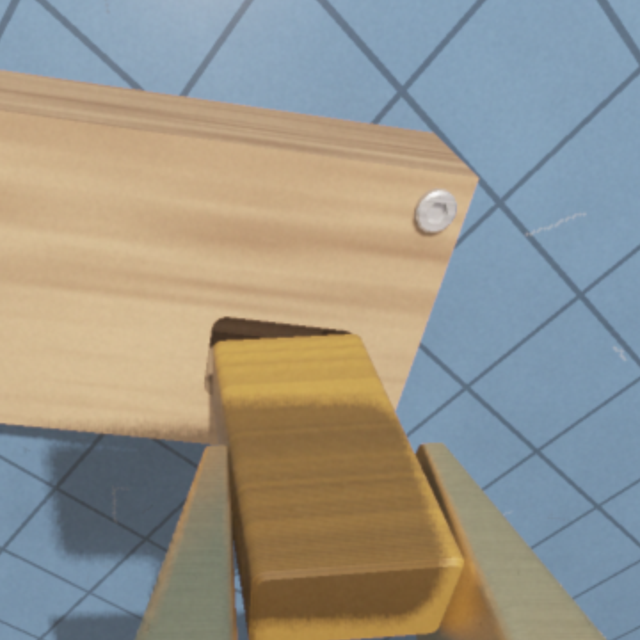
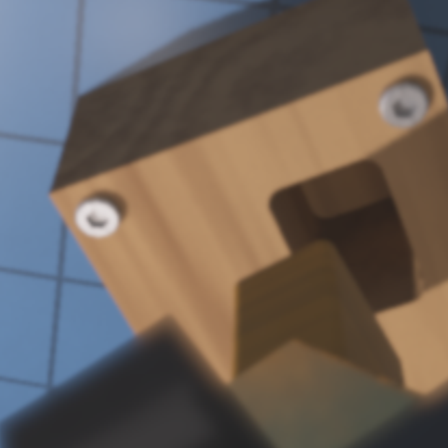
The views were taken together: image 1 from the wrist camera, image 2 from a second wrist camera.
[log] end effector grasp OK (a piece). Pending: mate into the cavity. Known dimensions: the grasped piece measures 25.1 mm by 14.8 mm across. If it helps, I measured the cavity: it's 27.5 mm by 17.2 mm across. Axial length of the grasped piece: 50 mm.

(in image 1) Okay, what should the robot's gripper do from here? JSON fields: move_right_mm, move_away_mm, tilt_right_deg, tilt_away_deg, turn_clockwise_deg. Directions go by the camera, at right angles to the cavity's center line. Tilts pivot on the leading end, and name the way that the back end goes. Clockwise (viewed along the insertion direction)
{"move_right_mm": -0.9, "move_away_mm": 5.6, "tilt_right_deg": -4, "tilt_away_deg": -5, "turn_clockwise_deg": 8}

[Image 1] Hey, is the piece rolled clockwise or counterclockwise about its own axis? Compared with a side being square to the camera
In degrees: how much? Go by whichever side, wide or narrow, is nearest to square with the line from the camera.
clockwise, 18°

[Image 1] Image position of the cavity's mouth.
(278, 364)

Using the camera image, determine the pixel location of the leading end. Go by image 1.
(284, 373)

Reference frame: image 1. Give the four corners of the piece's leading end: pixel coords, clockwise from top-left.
(216, 342), (357, 335), (346, 401), (216, 408)

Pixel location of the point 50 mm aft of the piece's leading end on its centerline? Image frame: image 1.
(352, 605)

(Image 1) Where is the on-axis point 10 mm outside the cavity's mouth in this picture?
(282, 392)

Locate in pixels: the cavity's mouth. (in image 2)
(350, 247)

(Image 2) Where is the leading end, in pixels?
(320, 324)

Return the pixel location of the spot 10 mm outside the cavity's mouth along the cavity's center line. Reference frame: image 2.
(355, 293)

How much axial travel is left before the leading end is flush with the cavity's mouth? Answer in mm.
13.0 mm

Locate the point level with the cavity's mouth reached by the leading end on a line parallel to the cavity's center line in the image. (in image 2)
(316, 264)

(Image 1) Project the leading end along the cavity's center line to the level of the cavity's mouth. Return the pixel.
(278, 337)

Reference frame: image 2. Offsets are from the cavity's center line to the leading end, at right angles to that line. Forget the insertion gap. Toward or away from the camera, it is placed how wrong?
Too far away from the camera

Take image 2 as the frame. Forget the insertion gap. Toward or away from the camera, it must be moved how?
Toward the camera

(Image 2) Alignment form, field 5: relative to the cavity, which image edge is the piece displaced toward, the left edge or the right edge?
Left edge

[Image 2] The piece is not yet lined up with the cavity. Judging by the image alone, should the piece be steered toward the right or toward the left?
Toward the right
